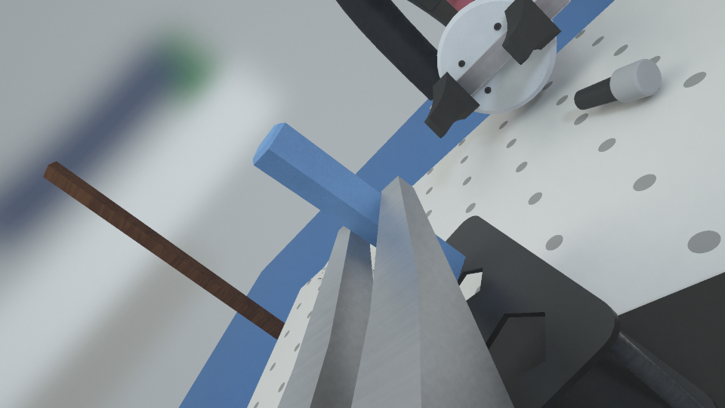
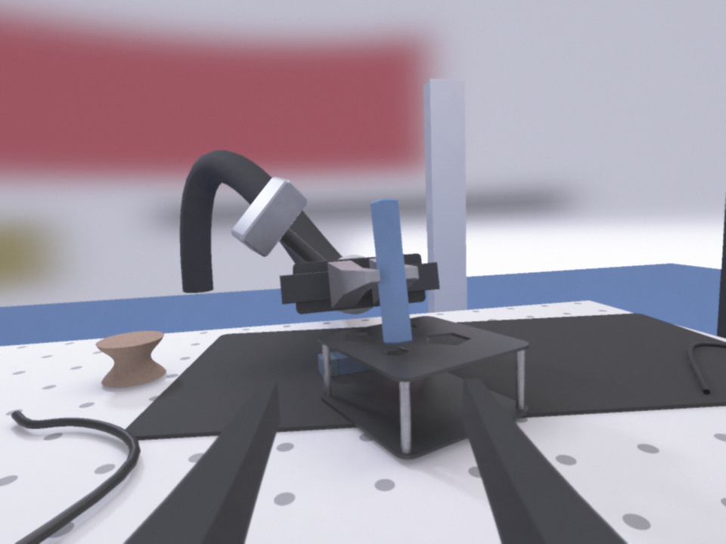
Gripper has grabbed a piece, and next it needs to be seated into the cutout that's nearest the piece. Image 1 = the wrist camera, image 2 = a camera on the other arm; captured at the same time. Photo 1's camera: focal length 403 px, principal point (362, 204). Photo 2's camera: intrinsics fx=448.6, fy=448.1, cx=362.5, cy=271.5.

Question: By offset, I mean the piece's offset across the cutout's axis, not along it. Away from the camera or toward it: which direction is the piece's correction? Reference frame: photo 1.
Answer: Toward the camera.
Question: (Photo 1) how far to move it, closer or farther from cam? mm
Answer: closer, 4 mm
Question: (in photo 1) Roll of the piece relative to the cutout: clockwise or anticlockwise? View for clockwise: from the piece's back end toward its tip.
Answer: Clockwise
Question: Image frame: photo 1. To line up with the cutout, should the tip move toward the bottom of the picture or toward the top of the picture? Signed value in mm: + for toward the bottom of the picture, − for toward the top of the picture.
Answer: 1
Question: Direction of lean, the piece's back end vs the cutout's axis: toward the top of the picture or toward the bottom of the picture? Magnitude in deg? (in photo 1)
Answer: Down, 4°
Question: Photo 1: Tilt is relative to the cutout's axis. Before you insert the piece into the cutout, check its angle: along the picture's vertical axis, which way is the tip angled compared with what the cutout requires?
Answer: Up
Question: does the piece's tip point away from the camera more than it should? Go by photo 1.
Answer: yes
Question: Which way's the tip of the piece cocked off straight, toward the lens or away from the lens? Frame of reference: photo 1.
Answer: Away
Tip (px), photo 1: (450, 270)
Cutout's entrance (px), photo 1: (465, 285)
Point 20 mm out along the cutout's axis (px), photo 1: (424, 251)
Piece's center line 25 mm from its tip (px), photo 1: (400, 235)
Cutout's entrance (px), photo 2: (394, 351)
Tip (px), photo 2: (398, 342)
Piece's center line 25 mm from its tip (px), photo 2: (393, 297)
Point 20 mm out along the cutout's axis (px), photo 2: (393, 316)
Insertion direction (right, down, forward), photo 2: [0.04, 0.99, 0.13]
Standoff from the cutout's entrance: 6 mm
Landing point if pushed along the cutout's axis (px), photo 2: (398, 353)
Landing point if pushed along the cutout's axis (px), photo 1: (462, 280)
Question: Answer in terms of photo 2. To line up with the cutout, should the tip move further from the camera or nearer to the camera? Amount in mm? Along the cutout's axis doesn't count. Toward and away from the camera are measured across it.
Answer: Further, 4 mm
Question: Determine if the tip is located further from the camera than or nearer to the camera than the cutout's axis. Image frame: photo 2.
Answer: Nearer
